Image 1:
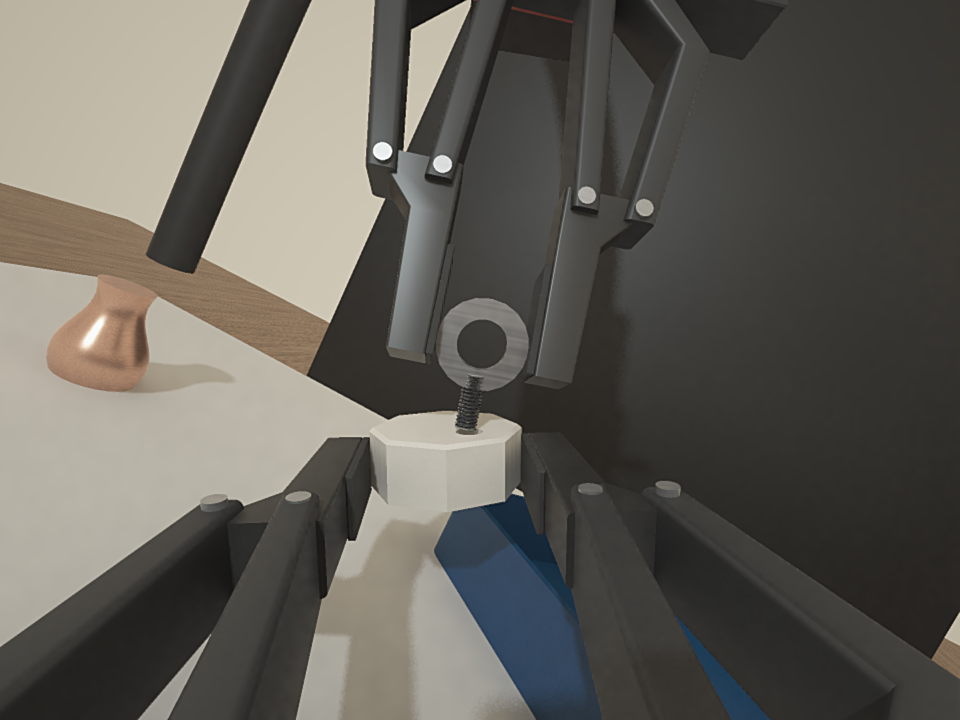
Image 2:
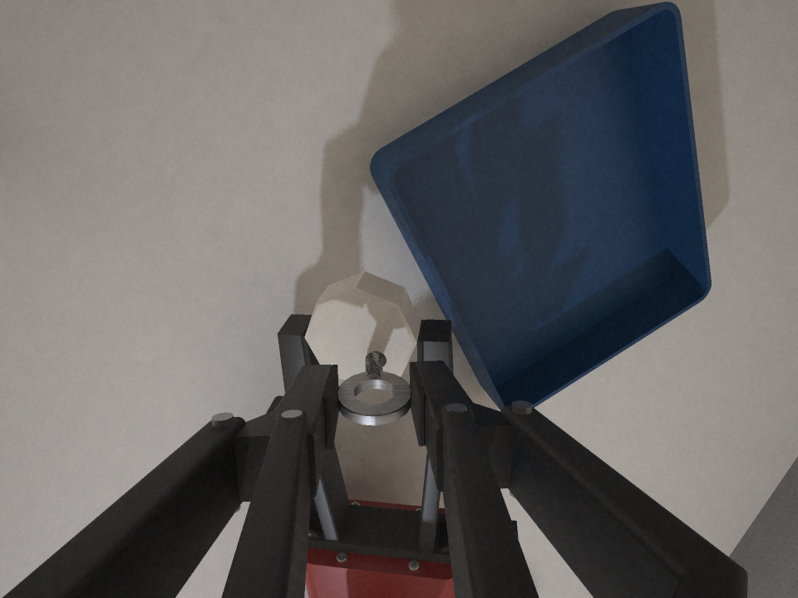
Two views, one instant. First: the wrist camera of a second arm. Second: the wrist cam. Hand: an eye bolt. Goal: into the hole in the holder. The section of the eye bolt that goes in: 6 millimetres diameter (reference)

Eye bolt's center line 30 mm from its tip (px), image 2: [375, 412]

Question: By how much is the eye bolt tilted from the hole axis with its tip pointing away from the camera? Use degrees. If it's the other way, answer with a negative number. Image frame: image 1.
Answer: 0
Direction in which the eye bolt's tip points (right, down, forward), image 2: [-0.06, -0.42, 0.90]
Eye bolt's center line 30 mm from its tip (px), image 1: [488, 313]
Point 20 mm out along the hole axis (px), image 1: [468, 354]
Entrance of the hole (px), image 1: [469, 431]
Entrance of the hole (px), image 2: [376, 359]
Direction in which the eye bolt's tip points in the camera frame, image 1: [-0.20, 0.97, 0.10]
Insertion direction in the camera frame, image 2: [0.14, -0.42, 0.90]
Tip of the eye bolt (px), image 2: [373, 358]
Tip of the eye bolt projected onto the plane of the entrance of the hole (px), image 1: [465, 430]
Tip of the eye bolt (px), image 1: [465, 428]

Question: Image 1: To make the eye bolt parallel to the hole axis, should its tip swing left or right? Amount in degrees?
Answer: Right, 12°

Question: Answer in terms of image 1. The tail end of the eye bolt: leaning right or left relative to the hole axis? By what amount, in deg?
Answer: Right, 12°

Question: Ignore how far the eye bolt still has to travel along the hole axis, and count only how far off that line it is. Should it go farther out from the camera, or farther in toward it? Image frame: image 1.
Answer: Farther in toward the camera, 1.0 mm.

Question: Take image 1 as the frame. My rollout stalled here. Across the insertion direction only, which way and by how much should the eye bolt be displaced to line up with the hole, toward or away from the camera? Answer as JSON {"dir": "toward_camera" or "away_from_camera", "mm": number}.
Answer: {"dir": "toward_camera", "mm": 1.0}
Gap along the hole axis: 0.7 mm
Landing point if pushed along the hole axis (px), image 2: [373, 357]
